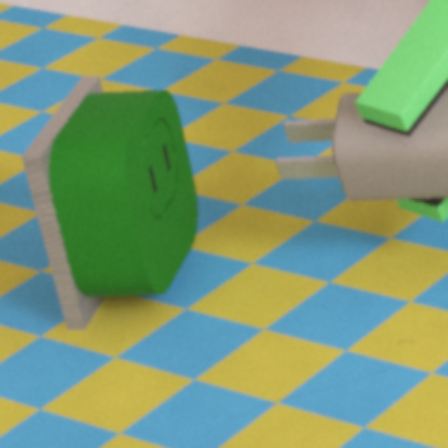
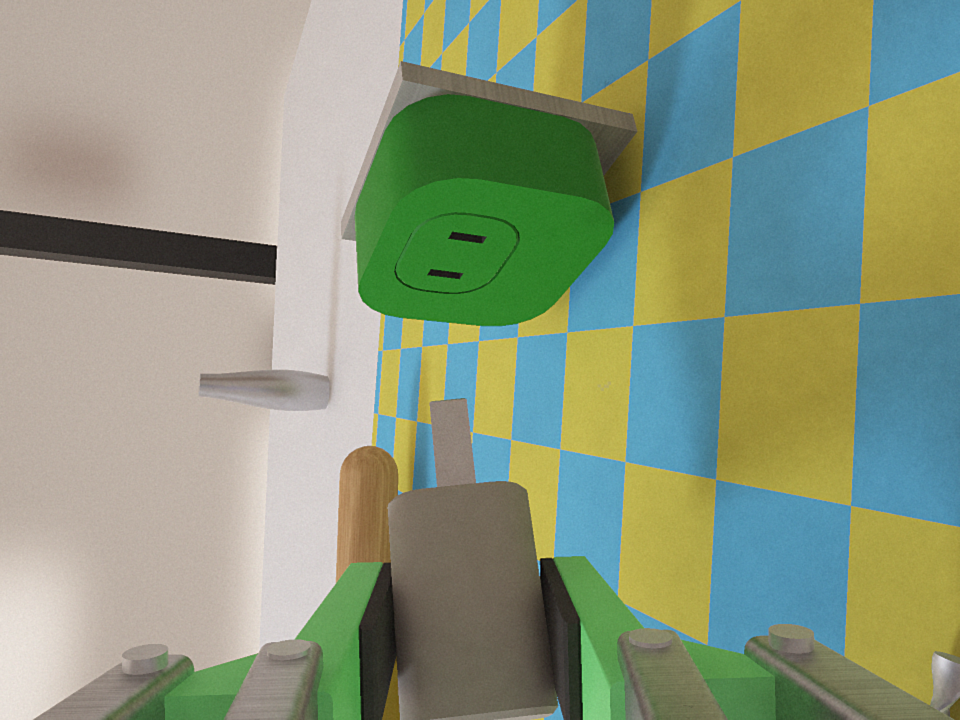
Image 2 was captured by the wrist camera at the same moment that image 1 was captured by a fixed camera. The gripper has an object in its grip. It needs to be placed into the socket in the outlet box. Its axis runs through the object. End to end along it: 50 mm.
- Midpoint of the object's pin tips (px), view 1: (282, 150)
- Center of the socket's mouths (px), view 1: (159, 168)
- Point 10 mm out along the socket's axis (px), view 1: (197, 166)
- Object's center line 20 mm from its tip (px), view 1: (359, 146)
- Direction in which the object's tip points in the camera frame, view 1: [-0.99, 0.02, 0.14]
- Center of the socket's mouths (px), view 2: (456, 256)
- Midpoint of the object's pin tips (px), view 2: (448, 414)
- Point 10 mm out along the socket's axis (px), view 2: (461, 299)
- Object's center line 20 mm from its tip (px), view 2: (460, 526)
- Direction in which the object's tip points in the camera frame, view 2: [-0.11, -0.89, 0.45]
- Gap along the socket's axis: 33.6 mm
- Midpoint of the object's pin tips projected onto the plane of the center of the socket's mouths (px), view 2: (433, 258)
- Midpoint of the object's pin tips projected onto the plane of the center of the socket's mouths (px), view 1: (154, 155)
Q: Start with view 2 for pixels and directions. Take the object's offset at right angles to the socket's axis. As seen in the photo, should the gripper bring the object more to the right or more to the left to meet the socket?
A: It should bring it more to the right.
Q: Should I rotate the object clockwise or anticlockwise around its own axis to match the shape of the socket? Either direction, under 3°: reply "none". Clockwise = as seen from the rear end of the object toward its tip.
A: Clockwise
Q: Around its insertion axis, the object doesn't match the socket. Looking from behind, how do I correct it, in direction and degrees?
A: Clockwise by 21°
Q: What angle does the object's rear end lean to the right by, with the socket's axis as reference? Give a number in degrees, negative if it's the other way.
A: 0
